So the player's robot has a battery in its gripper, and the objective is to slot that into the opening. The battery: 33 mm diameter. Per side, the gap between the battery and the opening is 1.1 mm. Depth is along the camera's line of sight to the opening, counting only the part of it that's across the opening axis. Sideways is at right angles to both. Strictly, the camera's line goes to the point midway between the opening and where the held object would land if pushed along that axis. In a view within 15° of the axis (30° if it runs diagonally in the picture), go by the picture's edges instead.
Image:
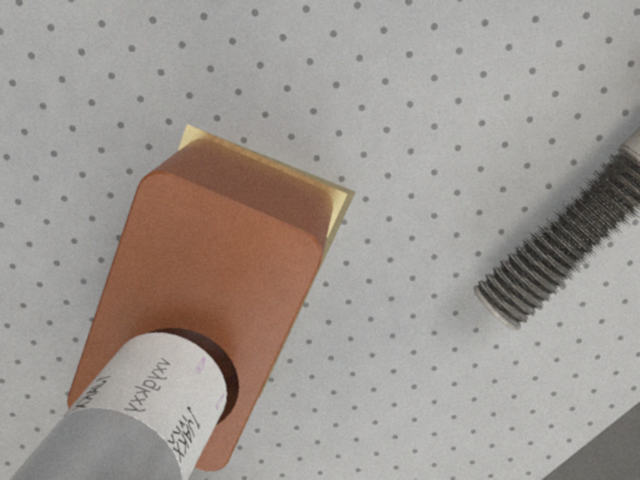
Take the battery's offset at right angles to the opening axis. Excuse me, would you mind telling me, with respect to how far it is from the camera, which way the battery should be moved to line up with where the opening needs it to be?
Farther from the camera

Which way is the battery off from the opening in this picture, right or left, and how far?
Left, 2 mm

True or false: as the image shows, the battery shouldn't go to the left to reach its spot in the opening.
True

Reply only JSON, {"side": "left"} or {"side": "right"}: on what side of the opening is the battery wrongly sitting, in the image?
{"side": "left"}

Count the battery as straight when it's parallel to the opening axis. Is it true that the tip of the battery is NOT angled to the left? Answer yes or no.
yes

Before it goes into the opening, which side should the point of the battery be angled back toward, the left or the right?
It should be angled back toward the left.

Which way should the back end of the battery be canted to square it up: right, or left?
It should be canted right.

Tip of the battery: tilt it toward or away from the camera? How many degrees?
Away, 6°
